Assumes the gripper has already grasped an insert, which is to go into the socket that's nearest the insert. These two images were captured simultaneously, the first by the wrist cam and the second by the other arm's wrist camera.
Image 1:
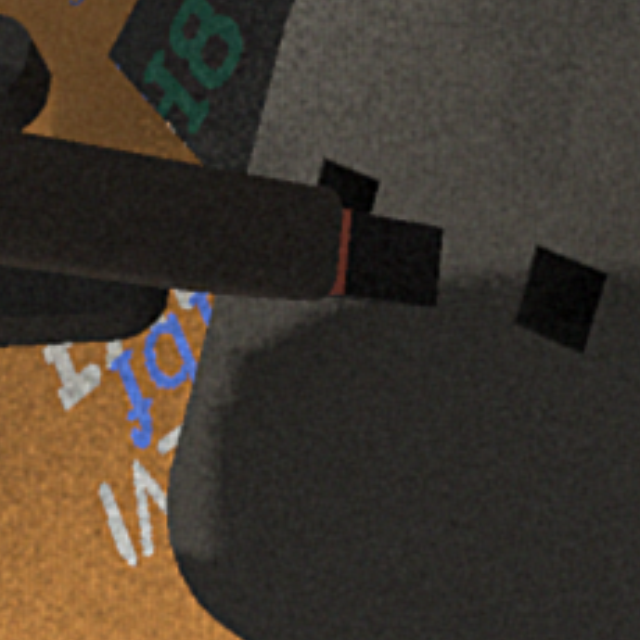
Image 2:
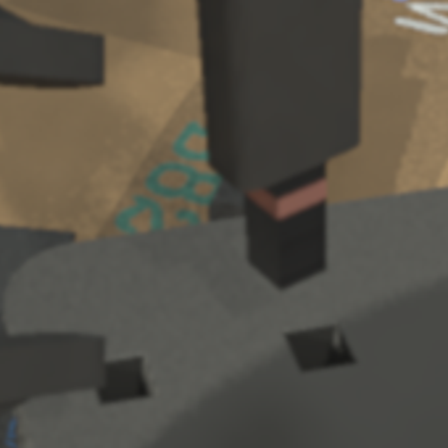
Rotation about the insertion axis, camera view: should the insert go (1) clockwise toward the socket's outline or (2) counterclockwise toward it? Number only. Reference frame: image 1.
1
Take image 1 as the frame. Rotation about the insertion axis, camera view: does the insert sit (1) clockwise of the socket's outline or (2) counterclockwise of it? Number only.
2
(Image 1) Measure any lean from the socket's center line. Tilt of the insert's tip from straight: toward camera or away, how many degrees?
Toward, 2°
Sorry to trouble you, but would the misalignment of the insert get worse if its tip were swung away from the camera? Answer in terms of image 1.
No
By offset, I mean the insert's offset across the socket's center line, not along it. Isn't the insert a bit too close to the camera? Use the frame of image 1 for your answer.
No
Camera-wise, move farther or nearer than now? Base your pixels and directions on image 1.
Nearer
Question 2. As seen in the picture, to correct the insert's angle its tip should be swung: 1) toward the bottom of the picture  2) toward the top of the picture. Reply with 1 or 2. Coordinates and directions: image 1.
2
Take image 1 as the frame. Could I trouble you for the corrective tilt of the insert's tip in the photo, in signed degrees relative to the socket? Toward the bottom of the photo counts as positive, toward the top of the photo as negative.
-6°
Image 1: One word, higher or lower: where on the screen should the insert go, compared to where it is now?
lower
